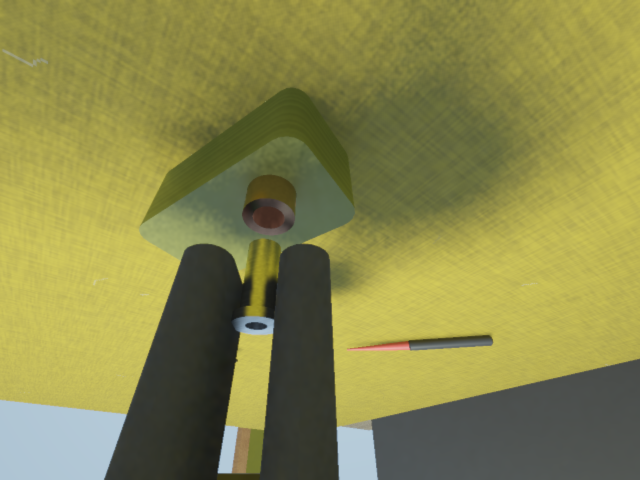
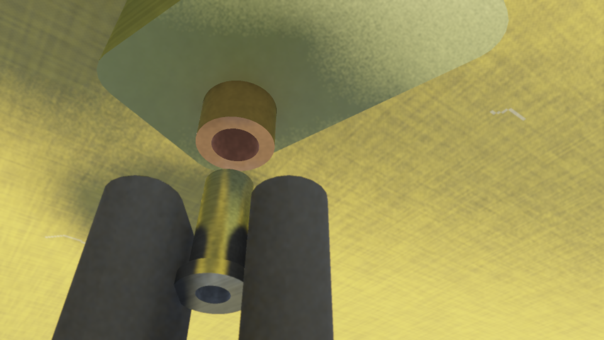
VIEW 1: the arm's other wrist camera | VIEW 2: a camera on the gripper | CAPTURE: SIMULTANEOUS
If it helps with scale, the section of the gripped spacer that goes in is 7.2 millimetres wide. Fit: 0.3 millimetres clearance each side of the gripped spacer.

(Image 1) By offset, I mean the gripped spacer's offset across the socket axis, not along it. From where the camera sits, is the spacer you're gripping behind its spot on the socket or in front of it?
Behind
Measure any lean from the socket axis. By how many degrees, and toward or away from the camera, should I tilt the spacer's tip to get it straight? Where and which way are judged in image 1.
4 degrees, away from the camera.
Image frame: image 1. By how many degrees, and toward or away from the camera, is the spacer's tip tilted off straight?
4 degrees, toward the camera.
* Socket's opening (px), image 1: x=268, y=218
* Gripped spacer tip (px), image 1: x=265, y=248
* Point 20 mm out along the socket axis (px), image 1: x=259, y=289
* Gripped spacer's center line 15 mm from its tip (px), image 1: x=257, y=311
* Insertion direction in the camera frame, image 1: [0.00, -0.76, 0.65]
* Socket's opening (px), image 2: x=235, y=145
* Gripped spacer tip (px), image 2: x=229, y=185
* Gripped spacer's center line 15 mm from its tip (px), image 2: x=216, y=273
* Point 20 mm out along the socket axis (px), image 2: x=221, y=254
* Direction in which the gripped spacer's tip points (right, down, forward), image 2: [0.00, -0.71, 0.70]
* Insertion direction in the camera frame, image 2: [0.00, -0.76, 0.65]
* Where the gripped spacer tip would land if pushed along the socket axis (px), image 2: x=235, y=142
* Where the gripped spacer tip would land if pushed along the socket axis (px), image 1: x=268, y=219
